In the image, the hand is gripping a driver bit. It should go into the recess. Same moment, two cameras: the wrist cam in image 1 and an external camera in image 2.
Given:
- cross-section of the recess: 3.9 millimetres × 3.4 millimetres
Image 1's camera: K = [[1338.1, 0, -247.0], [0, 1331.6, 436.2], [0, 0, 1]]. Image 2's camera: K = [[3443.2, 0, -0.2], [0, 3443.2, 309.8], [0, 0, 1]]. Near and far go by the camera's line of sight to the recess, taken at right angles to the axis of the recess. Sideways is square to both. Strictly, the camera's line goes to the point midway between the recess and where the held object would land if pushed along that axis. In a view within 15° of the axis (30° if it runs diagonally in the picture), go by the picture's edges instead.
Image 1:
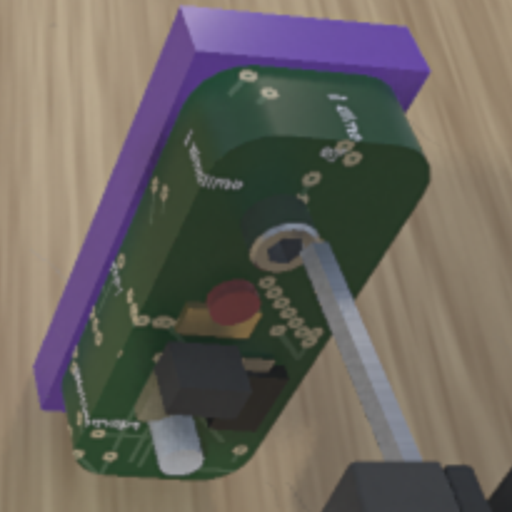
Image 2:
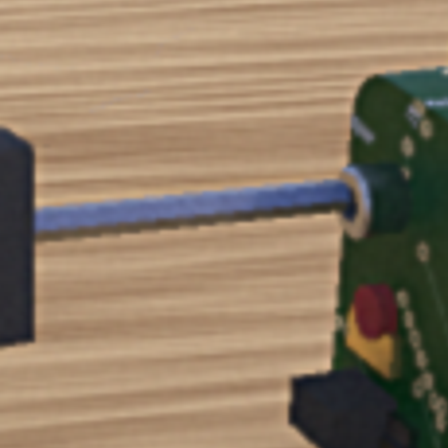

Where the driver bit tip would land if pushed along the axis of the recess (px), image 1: (310, 239)
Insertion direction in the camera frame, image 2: [0.92, -0.13, 0.37]
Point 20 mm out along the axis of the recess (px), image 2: (150, 228)
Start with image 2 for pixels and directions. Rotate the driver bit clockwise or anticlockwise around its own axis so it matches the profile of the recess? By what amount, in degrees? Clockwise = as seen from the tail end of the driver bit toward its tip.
Clockwise, 6°
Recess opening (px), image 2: (348, 203)
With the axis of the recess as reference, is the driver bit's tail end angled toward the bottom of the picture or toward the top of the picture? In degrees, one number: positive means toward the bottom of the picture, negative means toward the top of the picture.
-1
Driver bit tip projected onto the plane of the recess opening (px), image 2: (359, 193)
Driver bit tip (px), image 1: (315, 251)
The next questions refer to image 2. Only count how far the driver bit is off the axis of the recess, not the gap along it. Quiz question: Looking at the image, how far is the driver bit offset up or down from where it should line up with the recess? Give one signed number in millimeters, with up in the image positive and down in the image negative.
+0.8 mm
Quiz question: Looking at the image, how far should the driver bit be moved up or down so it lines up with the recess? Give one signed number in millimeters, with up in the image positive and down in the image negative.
-0.8 mm
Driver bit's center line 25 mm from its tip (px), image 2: (92, 220)
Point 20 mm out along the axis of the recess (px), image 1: (341, 401)
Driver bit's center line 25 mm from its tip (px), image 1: (396, 443)
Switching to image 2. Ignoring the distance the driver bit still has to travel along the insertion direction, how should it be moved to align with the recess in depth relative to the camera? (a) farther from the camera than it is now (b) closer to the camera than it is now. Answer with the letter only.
a
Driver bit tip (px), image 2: (343, 195)
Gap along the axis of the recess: 1.7 mm
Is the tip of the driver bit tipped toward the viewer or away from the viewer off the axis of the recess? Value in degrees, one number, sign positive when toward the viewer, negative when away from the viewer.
-1
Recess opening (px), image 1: (285, 250)
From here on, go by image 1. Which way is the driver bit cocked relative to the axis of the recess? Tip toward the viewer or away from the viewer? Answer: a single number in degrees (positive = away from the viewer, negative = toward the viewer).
+1
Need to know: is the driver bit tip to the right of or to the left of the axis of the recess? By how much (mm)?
Right, 2.5 mm
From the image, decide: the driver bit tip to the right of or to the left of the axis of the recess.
Right
